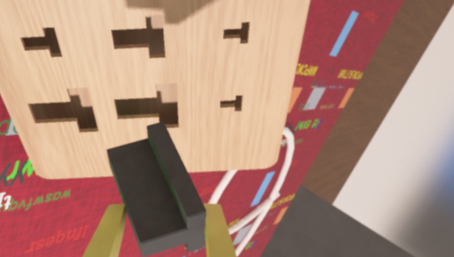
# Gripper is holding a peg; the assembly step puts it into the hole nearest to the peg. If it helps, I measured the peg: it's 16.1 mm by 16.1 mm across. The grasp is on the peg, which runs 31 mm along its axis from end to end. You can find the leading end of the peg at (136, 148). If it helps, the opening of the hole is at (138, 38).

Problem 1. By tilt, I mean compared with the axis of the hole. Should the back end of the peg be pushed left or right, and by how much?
Left, 17.6°
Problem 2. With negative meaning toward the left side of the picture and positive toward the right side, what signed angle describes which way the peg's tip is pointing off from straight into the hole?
-17.6°
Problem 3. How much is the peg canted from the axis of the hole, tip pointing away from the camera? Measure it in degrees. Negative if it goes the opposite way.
3.5
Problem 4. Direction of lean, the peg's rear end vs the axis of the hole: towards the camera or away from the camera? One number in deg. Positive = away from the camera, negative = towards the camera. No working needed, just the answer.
-3.5
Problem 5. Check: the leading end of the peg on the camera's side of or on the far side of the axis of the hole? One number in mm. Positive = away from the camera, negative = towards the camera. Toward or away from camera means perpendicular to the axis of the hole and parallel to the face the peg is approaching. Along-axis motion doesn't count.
-0.2
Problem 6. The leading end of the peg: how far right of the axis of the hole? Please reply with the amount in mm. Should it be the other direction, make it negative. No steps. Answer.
0.0
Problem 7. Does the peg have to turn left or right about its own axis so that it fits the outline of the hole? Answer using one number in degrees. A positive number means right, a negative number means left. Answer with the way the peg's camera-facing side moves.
-1.1
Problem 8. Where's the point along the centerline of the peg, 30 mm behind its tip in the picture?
(173, 237)
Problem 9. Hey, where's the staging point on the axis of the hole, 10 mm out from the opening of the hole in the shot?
(137, 58)
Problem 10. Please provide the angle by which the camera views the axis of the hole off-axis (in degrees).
37.8°
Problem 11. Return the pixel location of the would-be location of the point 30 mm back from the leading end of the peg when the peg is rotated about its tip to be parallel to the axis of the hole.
(134, 246)
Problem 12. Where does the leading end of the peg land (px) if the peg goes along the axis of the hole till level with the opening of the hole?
(138, 37)
